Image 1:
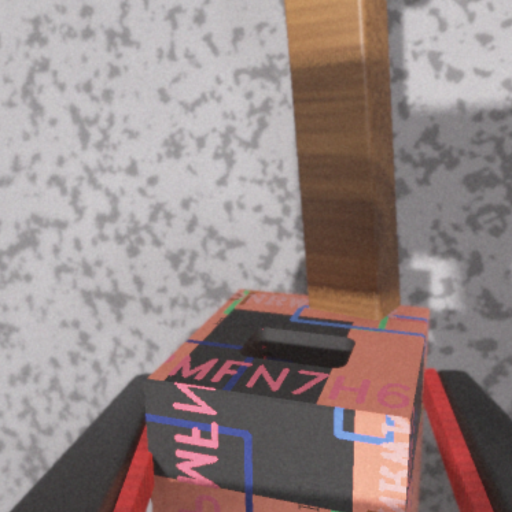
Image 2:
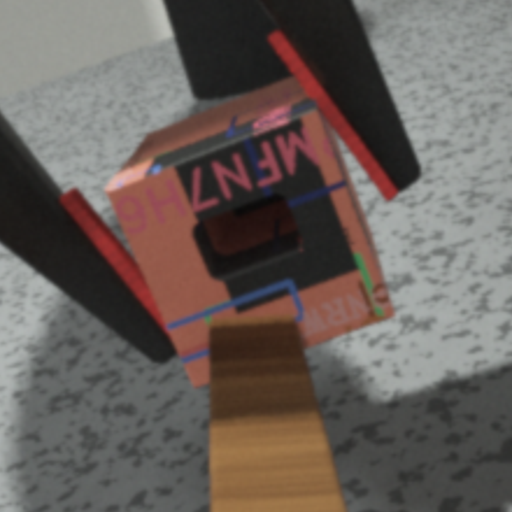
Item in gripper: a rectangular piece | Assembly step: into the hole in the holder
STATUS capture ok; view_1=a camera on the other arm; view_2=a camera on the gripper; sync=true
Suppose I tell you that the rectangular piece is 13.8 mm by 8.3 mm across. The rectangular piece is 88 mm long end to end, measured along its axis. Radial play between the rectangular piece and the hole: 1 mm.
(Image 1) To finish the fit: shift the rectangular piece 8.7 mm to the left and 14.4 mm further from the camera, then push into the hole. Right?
Not yet. That move goes the wrong way. Tilt the rectangular piece's rear end 5° to the right, pivoting on its tip. Turn it 19° anticlockwise, as seen from its rear end. Move the rectangular piece 8.7 mm to the left and 14.4 mm nearer to the camera. Then push it straight in.
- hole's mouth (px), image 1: (298, 346)
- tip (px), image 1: (354, 305)
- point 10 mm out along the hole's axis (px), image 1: (298, 282)
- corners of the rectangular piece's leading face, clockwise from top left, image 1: (306, 308), (332, 292), (402, 303), (380, 321)
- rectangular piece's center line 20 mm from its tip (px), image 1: (347, 189)
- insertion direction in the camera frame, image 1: [0.00, 0.97, 0.24]
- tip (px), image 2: (253, 341)
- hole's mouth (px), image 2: (247, 237)
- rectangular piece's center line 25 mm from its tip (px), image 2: (261, 401)
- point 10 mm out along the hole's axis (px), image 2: (244, 256)
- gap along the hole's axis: 0.8 mm
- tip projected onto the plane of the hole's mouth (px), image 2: (253, 339)
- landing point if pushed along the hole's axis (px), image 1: (354, 310)
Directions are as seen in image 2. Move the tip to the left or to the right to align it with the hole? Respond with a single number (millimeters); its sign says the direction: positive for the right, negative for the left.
-2.7
